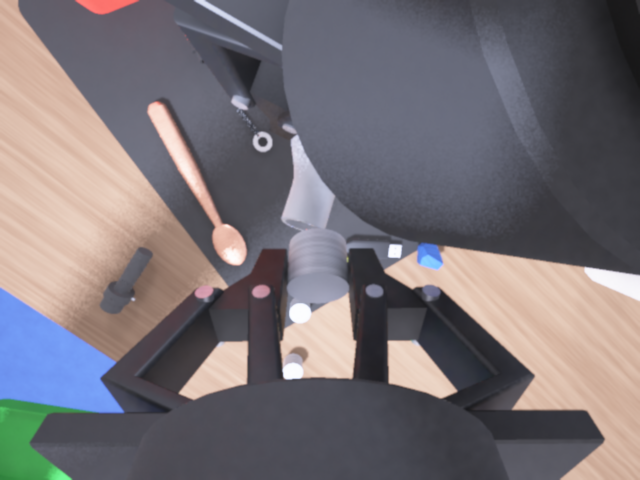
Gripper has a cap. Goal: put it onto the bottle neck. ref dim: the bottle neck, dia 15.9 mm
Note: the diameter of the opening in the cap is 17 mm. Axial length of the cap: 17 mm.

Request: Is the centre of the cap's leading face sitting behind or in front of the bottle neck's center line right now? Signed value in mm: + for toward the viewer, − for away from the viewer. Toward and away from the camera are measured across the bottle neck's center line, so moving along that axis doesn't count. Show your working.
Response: Leading end at [318, 245], bottle neck at [302, 226]
Gap along the axis ≈ 5.1 mm
Pushed straight on, it lands at [322, 231]
Its miss has a component of 0.5 px toward the viewer
Scale that way ≈ 0.58 px/mm
Offset = 0.5 / 0.58 = 0.9 mm
Answer: 0.9
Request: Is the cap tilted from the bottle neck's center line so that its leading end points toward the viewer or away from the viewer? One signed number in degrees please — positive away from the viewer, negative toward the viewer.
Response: 28
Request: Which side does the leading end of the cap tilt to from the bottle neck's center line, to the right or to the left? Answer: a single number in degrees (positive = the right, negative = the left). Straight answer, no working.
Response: -13
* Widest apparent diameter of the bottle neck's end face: 44 px
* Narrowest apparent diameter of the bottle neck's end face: 9 px
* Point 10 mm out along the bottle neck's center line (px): [294, 252]
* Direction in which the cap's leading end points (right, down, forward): [-0.01, -0.80, 0.61]
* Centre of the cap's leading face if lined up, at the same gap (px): [298, 239]
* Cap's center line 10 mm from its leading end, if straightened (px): [309, 272]
